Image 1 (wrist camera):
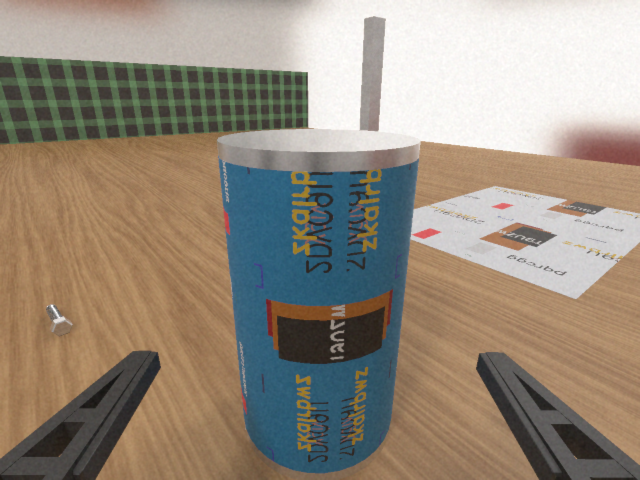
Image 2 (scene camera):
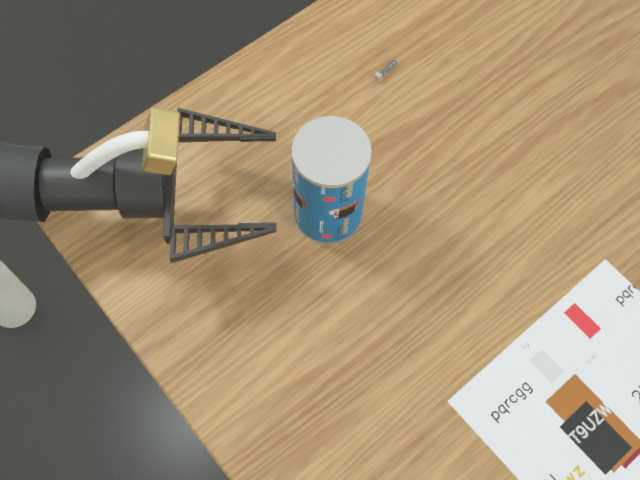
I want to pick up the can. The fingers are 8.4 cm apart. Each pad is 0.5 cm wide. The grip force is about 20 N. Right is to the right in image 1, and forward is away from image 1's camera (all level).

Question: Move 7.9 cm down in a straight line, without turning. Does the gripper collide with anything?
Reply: Yes
